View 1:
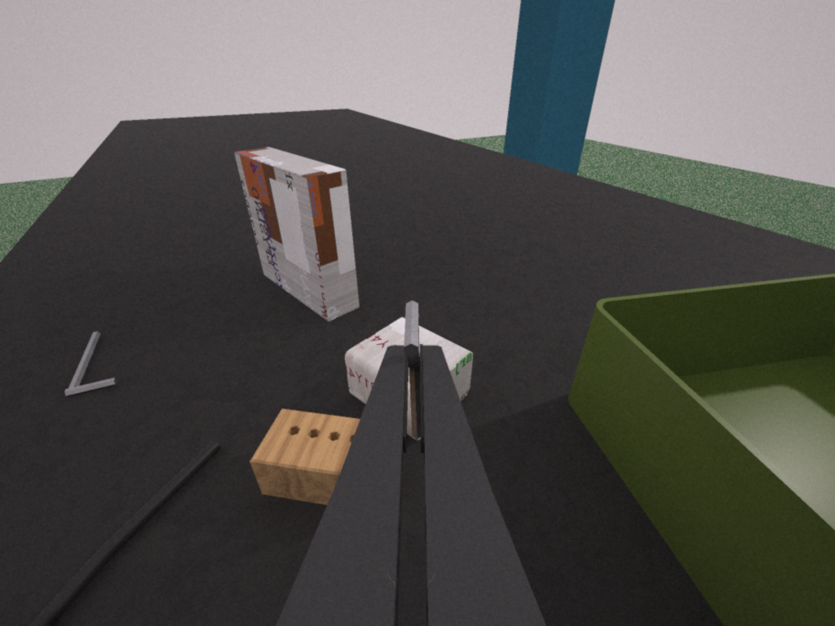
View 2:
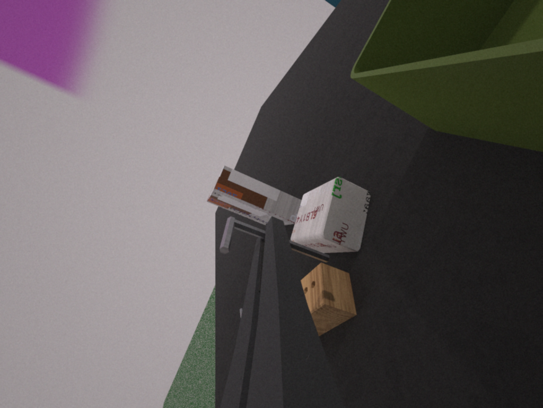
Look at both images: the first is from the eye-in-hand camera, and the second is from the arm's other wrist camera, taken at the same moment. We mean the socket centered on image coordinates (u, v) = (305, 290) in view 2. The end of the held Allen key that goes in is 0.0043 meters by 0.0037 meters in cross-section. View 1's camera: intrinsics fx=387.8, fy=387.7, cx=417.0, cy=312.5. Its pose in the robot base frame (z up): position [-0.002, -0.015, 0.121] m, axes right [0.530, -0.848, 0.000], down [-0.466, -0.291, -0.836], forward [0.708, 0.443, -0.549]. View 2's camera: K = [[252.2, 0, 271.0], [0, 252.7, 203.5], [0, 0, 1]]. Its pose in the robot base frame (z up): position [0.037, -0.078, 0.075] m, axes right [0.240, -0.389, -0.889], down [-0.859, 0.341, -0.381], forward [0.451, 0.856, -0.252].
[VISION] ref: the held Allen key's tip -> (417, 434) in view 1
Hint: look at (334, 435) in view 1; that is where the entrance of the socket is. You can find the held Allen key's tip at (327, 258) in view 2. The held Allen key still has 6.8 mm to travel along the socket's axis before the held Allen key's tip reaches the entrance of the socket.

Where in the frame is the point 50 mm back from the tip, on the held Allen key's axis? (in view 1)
(412, 325)
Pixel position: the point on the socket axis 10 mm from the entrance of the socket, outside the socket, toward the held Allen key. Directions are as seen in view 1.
(331, 418)
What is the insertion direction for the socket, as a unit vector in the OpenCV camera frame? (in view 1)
[0.00, 0.84, 0.55]
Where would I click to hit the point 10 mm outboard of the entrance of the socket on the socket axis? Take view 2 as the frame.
(291, 285)
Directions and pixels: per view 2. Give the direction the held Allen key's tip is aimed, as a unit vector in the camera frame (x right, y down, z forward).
[0.90, 0.37, 0.23]
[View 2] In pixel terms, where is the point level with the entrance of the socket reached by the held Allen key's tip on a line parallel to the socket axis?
(338, 263)
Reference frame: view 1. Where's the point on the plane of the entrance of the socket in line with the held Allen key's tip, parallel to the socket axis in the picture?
(417, 446)
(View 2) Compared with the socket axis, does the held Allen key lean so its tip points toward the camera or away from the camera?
Toward
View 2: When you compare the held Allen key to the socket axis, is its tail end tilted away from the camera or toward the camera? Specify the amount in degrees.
Away, 2°
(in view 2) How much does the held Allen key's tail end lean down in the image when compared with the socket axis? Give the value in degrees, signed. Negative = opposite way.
1
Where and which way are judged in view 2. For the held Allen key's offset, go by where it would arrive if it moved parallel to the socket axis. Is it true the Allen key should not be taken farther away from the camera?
No
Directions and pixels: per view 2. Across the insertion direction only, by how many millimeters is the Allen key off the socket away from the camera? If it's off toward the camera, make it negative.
-25.9 mm
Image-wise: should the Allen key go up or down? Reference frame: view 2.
Down
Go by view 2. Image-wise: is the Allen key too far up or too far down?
Too far up
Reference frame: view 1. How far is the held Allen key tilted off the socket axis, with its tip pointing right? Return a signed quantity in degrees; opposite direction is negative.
1
